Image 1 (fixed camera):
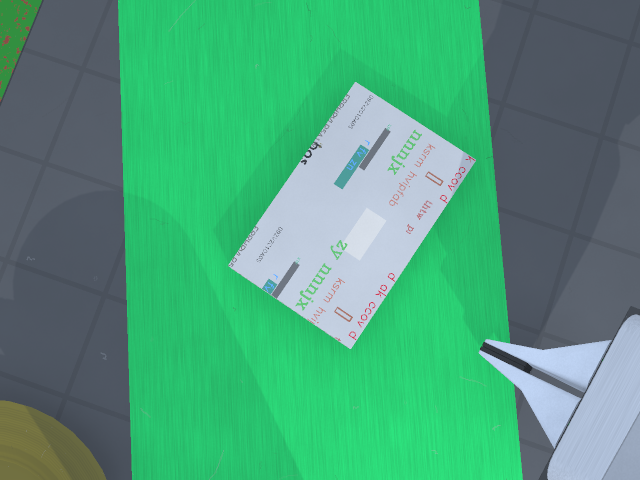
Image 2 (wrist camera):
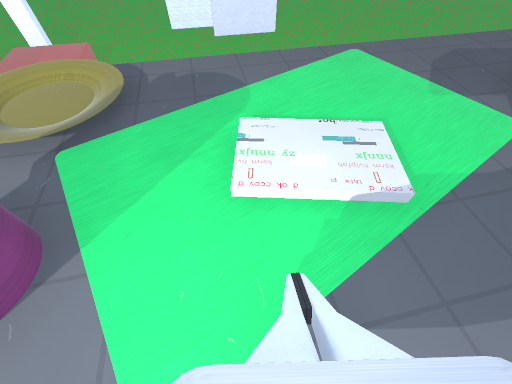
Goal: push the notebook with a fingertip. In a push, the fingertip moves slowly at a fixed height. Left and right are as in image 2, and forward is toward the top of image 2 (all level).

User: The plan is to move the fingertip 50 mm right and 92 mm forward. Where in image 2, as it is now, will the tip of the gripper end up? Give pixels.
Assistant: (346, 161)

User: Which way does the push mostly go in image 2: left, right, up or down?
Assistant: up

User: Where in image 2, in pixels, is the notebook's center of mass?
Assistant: (314, 155)

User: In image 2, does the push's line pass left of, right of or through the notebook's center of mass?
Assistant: Right of it

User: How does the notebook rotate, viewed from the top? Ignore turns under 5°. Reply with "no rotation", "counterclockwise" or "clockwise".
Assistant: counterclockwise

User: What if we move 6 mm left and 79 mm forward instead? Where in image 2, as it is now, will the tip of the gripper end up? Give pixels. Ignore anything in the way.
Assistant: (276, 173)

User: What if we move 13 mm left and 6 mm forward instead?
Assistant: (271, 269)

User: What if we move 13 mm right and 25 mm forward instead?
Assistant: (312, 239)

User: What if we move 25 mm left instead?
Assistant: (249, 279)
